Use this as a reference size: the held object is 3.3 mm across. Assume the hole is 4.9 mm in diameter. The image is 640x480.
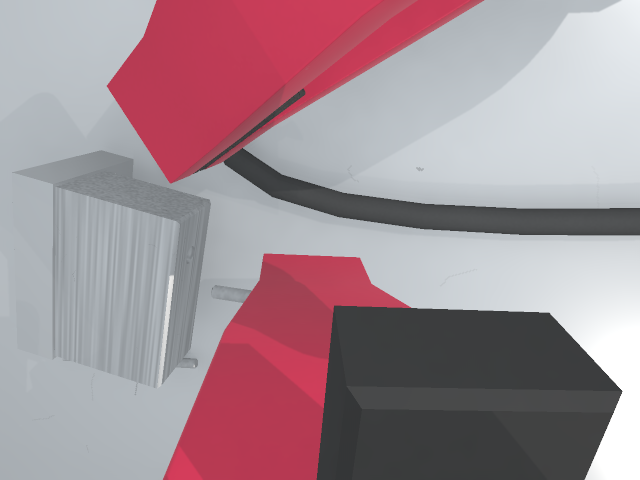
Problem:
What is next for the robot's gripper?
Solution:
Tilt the held object's back end 8° down in the image and 10° farther from the camera, pivoting on its leading end. Shift the held object 7.2 mm up in the image and 2.7 mm farther from the camera. Then push it straight in.
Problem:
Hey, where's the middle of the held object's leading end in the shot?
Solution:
(213, 291)
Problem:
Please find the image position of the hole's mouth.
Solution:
(190, 254)
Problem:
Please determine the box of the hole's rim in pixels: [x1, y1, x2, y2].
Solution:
[186, 245, 194, 263]
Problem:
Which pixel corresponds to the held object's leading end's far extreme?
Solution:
(216, 292)
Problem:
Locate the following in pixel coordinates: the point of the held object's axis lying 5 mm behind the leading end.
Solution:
(232, 294)
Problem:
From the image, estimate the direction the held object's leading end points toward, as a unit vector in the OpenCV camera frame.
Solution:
[-0.97, -0.11, 0.23]
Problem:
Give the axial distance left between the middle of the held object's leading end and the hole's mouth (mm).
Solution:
9.6 mm
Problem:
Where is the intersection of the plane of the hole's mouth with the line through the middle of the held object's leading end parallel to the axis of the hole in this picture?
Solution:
(177, 280)
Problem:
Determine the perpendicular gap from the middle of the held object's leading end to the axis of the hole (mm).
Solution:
7.7 mm
